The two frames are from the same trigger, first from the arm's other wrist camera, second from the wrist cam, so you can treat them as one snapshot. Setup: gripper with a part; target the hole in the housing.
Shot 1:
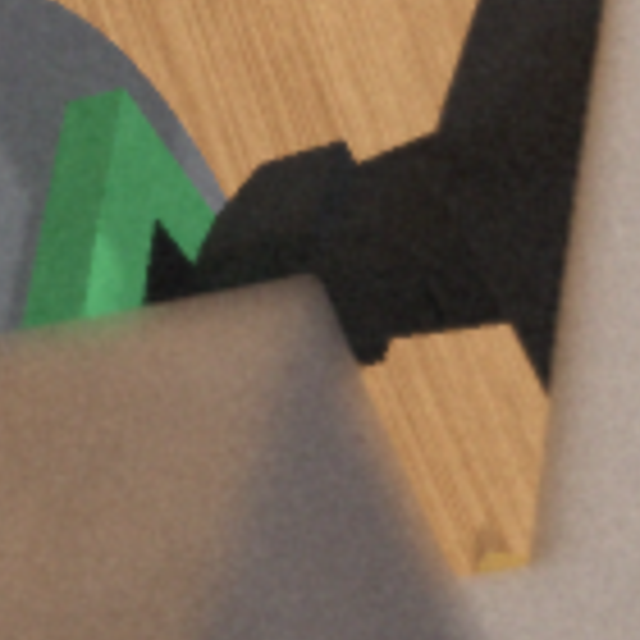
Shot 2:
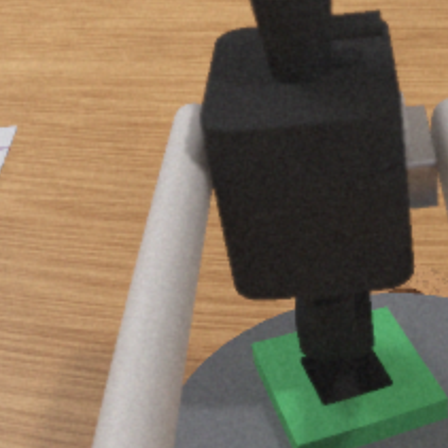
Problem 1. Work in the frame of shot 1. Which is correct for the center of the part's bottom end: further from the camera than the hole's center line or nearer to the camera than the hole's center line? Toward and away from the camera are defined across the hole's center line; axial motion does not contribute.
Further
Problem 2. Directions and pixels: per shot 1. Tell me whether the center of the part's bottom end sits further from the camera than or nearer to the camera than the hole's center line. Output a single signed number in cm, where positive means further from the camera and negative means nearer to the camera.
0.34
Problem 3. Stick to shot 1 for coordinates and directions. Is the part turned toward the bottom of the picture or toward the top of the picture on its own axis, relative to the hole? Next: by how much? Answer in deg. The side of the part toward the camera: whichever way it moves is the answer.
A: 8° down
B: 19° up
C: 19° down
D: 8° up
B
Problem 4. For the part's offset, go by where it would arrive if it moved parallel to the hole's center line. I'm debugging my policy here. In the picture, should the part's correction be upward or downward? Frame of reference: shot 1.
Downward
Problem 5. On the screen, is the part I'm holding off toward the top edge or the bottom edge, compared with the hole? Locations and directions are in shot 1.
top
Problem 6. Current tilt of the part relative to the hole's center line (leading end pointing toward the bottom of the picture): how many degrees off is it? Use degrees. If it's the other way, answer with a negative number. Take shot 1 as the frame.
2
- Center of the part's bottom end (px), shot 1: (226, 286)
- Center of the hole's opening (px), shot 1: (186, 335)
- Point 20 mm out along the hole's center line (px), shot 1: (436, 279)
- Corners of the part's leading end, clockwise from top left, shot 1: (215, 214), (261, 298), (237, 359), (188, 272)
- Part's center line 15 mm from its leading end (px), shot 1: (404, 237)
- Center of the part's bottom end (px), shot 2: (339, 344)
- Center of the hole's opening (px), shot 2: (345, 371)
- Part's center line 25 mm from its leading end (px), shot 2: (323, 233)
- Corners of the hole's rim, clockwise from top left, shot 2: (298, 357), (366, 338), (394, 384), (323, 406)
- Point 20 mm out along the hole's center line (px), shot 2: (339, 284)
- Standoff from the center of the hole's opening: 0.25 cm
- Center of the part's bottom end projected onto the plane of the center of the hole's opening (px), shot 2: (340, 354)
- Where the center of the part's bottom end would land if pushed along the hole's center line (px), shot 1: (196, 292)
